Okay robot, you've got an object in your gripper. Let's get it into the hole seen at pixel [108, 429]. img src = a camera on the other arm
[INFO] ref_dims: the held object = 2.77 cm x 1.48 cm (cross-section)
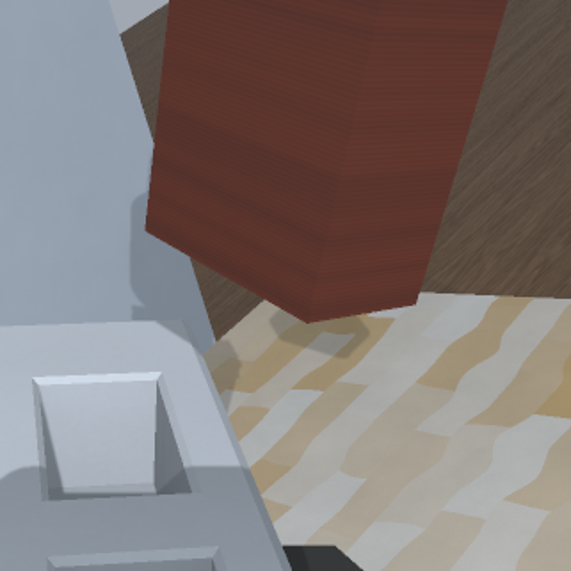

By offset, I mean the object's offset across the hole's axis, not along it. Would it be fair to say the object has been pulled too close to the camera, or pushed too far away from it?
pushed
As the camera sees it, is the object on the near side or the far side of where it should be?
the far side
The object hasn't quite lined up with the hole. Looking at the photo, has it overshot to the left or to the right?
It has overshot to the right.
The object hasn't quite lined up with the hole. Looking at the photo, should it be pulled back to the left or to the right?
It should be pulled back to the left.
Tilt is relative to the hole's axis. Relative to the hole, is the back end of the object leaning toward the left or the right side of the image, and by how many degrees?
Toward the right side, 5 degrees
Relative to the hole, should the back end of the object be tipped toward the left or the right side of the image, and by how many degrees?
Toward the left side, 5 degrees
